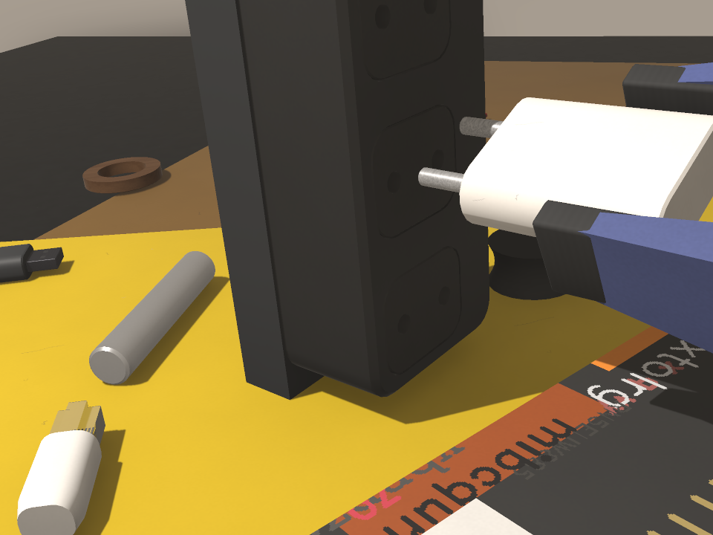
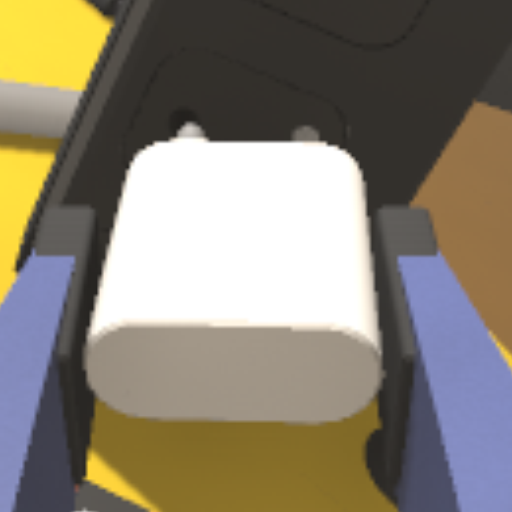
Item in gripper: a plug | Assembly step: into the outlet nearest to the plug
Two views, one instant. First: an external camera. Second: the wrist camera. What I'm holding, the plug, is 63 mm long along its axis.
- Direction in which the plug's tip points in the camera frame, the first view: [-0.74, -0.21, 0.64]
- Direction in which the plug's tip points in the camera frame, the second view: [0.04, -0.56, 0.83]
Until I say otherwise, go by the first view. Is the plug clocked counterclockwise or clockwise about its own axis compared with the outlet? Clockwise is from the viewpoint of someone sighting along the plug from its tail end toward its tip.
Counterclockwise
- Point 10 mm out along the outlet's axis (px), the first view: [449, 176]
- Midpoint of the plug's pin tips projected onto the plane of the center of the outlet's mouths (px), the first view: [414, 145]
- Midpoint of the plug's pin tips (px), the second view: [248, 135]
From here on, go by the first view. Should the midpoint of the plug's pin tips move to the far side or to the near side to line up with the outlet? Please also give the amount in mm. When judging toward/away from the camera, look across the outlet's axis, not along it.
3 mm to the far side
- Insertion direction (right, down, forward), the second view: [0.00, -0.59, 0.81]
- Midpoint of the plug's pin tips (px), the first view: [443, 150]
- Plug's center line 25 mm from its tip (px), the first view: [532, 164]
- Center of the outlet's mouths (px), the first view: [416, 170]
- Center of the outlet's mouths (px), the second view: [233, 142]
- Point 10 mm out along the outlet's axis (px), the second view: [233, 172]
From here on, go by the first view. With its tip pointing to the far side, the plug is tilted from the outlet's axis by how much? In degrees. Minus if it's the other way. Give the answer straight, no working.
2.9
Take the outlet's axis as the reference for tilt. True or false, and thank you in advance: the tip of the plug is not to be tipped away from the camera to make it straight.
True
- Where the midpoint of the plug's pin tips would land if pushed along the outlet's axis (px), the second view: [248, 111]
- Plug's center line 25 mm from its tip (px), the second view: [243, 212]
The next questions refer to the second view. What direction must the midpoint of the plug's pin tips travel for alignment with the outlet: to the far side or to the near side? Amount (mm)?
6 mm to the far side
